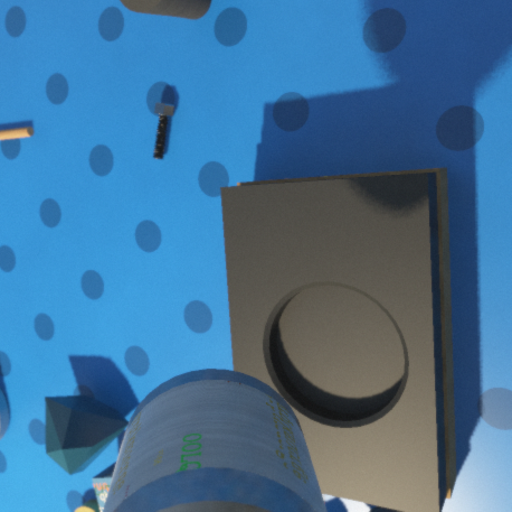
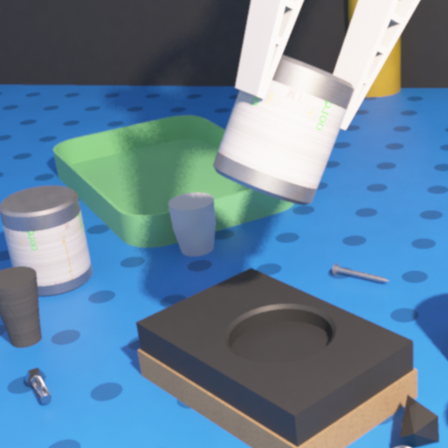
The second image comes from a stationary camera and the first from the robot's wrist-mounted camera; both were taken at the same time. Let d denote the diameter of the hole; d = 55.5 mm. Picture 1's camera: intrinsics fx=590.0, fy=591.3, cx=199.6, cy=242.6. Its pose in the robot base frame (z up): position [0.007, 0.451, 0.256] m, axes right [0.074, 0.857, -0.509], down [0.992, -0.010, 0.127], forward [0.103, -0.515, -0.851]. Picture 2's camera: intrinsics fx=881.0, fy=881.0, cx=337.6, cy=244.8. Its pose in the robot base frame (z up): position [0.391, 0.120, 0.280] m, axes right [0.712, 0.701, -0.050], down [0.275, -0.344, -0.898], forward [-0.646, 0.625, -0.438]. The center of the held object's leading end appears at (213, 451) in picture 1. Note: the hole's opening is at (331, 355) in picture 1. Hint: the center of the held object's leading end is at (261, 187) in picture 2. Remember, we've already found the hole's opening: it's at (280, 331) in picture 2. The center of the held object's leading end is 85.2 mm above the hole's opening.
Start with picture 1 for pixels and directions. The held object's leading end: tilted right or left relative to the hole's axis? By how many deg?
30° left

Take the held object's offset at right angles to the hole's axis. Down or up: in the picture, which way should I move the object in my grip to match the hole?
up

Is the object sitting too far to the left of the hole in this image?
Yes

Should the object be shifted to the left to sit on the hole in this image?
No

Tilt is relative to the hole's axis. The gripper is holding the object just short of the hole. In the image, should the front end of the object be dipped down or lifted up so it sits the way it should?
down

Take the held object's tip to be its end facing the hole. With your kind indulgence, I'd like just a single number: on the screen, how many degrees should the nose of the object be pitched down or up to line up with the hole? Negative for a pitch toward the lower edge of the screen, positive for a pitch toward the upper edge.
-2°
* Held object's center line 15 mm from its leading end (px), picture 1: (214, 482)
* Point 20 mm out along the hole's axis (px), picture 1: (313, 370)
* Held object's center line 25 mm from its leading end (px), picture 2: (279, 138)
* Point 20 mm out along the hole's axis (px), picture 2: (277, 298)
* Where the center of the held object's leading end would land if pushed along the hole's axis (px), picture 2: (275, 338)
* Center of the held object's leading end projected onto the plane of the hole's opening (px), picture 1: (317, 360)
